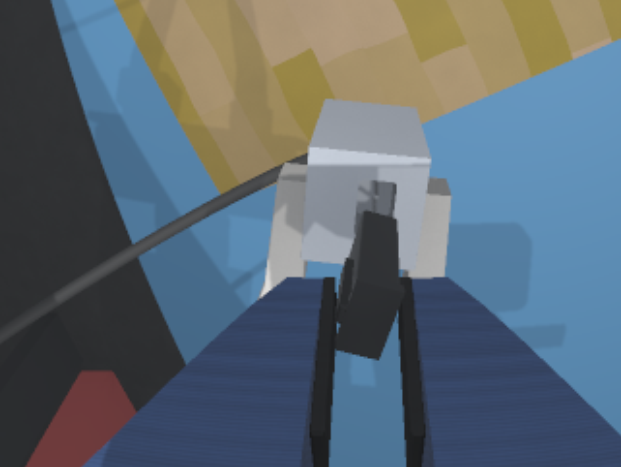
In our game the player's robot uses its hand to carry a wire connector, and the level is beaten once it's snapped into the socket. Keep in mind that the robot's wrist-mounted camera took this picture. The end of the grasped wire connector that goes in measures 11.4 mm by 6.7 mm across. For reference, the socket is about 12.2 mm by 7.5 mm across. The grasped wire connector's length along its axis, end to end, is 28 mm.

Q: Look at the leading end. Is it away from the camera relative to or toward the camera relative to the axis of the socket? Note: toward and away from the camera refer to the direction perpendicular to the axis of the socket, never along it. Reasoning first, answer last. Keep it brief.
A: Leading end at x=372, y=239, socket at x=375, y=209
Gap along the axis ≈ 7.0 mm
Pushed straight in, it lands at x=372, y=224
Its miss has a component of 14.9 px away from the camera
Scale that way ≈ 4.58 px/mm
Offset = 14.9 / 4.58 = 3.3 mm
=> away
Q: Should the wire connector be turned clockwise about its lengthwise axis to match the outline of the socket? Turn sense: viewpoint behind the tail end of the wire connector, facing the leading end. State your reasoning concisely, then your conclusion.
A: Across its leading end, its midline runs from x=355, y=235 to x=389, y=244
Matched to the socket, that would run from x=354, y=238 to x=390, y=241
So it's rolled about 10° clockwise
=> no
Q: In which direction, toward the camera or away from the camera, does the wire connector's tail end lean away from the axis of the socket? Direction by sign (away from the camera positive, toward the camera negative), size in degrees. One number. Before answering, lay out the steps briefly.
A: Leading end at x=372, y=239
20 mm back along its center line: x=369, y=295
If it were straight, that would be at x=372, y=295
The difference has a component of 0.3 px toward the camera
At about 5.31 px/mm, that's 0.3 / 5.31 = 0.1 mm
Its tail end leans asin(0.1 / 20) = 0° that way
=> 0
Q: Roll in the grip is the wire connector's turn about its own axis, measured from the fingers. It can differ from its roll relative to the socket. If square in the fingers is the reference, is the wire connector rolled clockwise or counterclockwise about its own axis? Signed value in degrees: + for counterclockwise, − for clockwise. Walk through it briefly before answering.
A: Across its leading end, its midline runs from x=355, y=235 to x=389, y=244
Square in the fingers, that would run from x=354, y=239 to x=390, y=240
So it's rolled about 16° clockwise
=> -16
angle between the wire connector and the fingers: 9°
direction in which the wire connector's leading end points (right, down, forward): [0.03, -0.22, 0.97]
